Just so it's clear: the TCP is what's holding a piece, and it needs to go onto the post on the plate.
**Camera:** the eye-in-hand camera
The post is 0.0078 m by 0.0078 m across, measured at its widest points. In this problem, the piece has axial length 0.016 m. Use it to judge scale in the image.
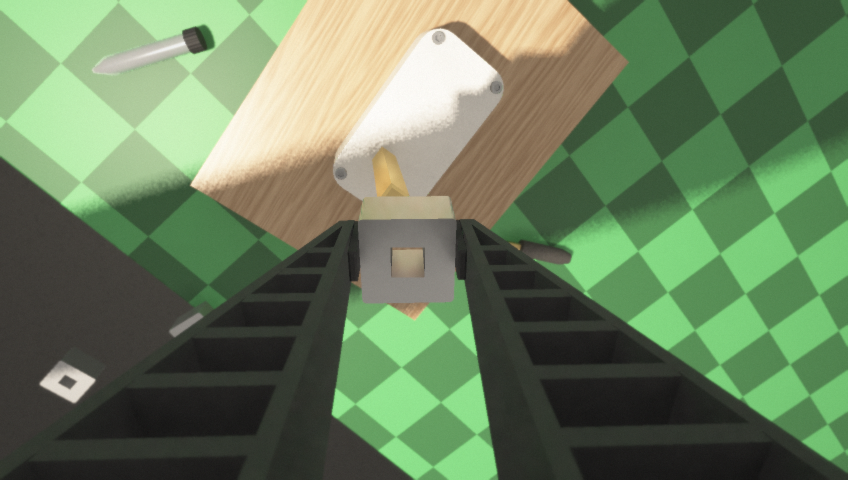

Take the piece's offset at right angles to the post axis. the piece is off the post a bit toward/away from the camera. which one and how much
away, 1.1 mm
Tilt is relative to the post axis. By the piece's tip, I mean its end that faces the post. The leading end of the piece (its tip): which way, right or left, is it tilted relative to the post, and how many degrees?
Right, 6°
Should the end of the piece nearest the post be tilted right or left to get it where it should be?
left
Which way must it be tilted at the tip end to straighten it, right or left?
left
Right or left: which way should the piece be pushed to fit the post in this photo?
It should be pushed to the left.
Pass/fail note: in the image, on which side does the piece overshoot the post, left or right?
Right
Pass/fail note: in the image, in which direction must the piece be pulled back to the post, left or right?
Left
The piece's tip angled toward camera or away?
toward
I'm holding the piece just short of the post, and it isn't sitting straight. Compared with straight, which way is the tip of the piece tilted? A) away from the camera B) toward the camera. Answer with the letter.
B
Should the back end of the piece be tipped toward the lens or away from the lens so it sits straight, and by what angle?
Toward the lens, 3°
